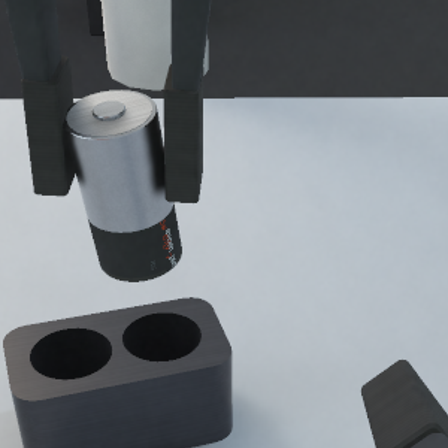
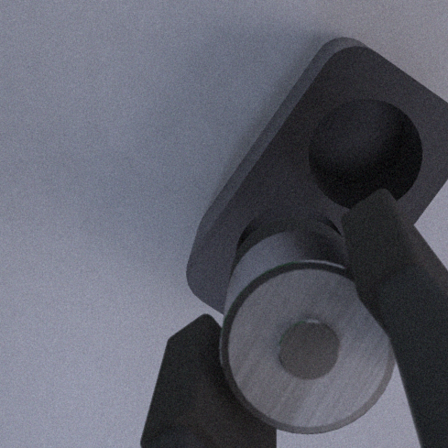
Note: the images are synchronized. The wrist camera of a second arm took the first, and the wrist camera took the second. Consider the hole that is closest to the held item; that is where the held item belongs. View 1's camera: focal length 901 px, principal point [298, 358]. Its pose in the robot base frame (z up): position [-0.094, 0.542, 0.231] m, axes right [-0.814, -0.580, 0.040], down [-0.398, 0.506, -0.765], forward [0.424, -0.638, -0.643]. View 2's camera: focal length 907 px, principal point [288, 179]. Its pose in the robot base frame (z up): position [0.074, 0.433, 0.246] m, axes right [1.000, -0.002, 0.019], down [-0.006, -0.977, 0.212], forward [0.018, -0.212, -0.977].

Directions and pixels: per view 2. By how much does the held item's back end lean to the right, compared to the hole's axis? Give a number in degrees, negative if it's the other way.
1.5
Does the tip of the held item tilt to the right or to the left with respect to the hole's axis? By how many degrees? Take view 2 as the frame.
Left, 1.5°
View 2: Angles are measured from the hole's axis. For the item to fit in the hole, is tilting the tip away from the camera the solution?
No
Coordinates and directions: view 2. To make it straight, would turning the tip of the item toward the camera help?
Yes
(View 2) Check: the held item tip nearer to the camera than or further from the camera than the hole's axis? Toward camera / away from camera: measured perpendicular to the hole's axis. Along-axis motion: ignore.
Nearer
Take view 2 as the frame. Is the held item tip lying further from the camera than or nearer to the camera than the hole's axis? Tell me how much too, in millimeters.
Nearer, 6.7 mm
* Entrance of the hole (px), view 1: [162, 336]
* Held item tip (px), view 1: [141, 255]
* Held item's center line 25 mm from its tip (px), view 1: [126, 189]
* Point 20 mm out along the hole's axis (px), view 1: [158, 289]
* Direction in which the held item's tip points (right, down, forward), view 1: [0.05, 0.70, 0.71]
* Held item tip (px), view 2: [294, 281]
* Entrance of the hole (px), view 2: [291, 258]
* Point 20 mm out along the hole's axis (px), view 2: [293, 285]
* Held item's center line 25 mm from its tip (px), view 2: [300, 309]
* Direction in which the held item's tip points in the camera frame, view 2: [-0.04, -0.09, 1.00]
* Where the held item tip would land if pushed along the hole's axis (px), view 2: [290, 232]
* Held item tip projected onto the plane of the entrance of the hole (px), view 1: [148, 346]
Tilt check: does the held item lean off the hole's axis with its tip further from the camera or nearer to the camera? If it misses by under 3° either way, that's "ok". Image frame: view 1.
Further
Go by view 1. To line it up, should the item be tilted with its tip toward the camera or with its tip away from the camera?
Tilt it 4.5° with its tip toward the camera.
